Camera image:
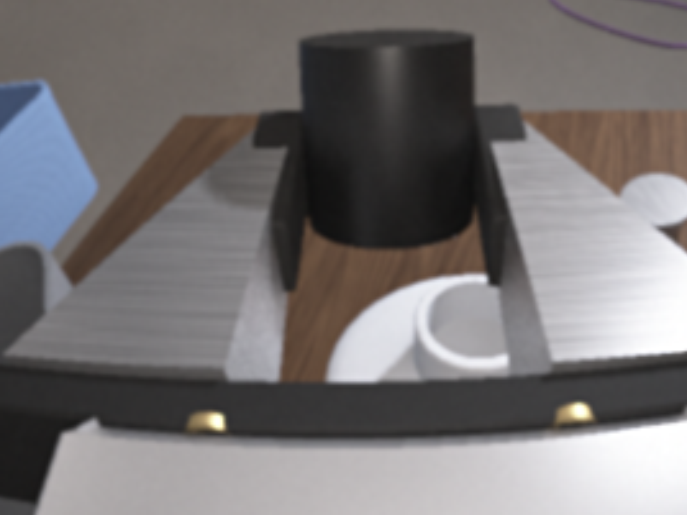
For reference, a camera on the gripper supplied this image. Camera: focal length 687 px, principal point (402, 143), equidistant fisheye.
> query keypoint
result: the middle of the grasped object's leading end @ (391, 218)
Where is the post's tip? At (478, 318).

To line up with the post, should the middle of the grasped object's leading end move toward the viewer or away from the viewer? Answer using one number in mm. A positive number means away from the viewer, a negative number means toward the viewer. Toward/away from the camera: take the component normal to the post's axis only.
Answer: -4.8
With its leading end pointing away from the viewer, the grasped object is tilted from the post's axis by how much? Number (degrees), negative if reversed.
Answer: -19
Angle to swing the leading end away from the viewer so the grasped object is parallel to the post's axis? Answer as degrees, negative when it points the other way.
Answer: 19
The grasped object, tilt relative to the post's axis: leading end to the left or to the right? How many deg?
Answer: right, 1°
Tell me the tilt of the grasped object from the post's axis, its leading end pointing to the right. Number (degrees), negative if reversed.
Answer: 1
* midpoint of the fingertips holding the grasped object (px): (389, 139)
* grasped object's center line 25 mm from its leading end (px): (387, 68)
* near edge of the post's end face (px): (480, 366)
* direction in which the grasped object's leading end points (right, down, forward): [0.02, 0.97, 0.25]
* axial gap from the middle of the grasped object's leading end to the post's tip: 19.1 mm
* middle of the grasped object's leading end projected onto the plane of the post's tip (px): (394, 297)
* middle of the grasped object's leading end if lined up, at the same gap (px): (484, 238)
